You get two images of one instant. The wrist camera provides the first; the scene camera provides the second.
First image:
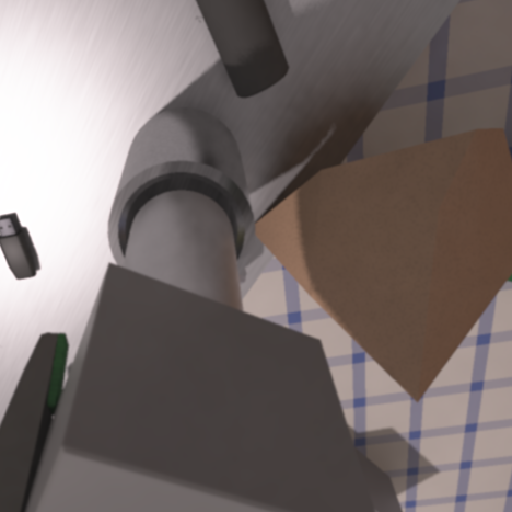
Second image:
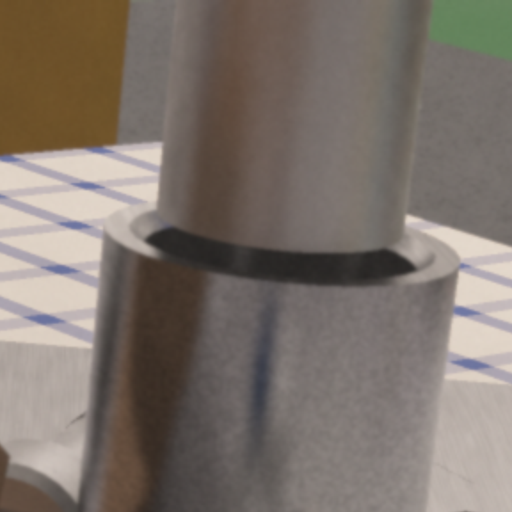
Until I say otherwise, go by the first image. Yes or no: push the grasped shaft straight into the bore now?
Yes. It's lined up and straight, so slide it straight in.
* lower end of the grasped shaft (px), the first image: [181, 241]
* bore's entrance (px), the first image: [181, 236]
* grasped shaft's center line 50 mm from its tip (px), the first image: [178, 333]
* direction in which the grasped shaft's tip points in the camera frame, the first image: [0.02, -0.61, 0.79]
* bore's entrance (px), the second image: [281, 240]
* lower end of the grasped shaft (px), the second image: [279, 221]
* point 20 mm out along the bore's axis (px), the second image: [300, 81]
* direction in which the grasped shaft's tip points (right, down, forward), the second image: [-0.09, 0.93, 0.35]
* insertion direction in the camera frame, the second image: [-0.09, 0.93, 0.35]
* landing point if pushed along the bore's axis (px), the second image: [277, 238]
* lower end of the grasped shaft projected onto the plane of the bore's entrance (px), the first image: [181, 238]

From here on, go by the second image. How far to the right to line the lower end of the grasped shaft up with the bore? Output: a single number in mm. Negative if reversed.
+0.5
